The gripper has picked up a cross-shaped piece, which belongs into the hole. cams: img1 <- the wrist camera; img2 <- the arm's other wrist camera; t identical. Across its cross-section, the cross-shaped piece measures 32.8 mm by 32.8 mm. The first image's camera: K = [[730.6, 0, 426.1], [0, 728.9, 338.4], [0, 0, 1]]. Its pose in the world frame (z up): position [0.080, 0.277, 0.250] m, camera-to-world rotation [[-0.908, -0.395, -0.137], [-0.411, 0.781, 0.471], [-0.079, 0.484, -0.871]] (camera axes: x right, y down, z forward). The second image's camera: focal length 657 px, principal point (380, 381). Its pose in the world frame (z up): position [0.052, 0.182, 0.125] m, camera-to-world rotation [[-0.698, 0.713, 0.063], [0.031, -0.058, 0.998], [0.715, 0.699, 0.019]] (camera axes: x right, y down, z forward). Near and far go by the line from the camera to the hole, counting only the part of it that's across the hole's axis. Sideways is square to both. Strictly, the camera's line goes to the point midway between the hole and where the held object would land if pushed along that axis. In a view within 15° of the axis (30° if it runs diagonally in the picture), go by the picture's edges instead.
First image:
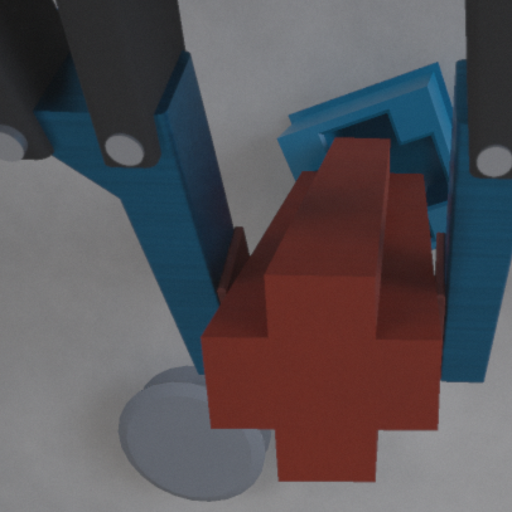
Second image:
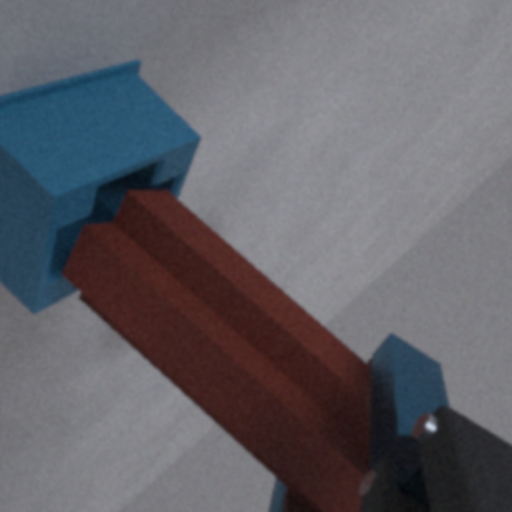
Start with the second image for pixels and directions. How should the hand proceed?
Tilt the cross-shaped piece's back end 3 degrees toward the bottom of the picture and 7 degrees away from the viewer, pivoting on its tip. Turn it 21 degrees anticlockwise, as seen from its back end. Move the cross-shaped piece 2.2 mm toward the top of the picture and 4.2 mm toward the viewer. Then push it straight in.
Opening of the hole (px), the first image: (379, 188)
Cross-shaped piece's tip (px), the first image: (363, 199)
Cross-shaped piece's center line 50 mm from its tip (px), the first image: (351, 255)
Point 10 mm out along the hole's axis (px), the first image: (374, 200)
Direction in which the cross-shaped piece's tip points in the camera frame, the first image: [-0.03, -0.42, 0.91]
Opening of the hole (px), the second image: (117, 226)
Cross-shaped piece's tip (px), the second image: (122, 244)
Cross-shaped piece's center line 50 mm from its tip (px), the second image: (266, 372)
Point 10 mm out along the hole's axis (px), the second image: (146, 255)
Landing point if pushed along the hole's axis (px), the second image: (115, 237)
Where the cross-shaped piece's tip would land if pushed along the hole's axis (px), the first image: (364, 196)
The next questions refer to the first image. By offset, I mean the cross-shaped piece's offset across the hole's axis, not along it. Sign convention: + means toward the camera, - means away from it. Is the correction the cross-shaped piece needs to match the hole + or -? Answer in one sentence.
The correction is +.
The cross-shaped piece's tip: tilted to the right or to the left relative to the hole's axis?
Left
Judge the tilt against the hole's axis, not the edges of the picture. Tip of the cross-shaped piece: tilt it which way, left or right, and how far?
4° to the right
